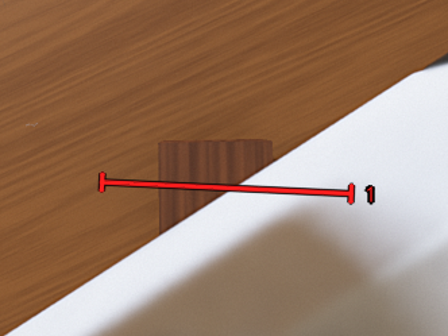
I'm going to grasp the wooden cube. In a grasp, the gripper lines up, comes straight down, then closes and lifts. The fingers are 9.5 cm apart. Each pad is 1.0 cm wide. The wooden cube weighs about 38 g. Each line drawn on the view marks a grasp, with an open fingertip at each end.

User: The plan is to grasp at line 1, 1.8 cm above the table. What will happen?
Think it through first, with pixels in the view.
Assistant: Open fingertips: (102, 182) and (351, 193)
Way in: clear.
The fingers overlap it by 2.2 cm from their tips.
Width at the pads: 3.9 cm
Once gripped, the pads press on it head-on.
Weight: about 38 g
Center of mass: (214, 193), 0.2 cm horizontally from the middle of where it's gripped
The pads can hold that.
Answer: It's held firmly, and lifts cleanly.
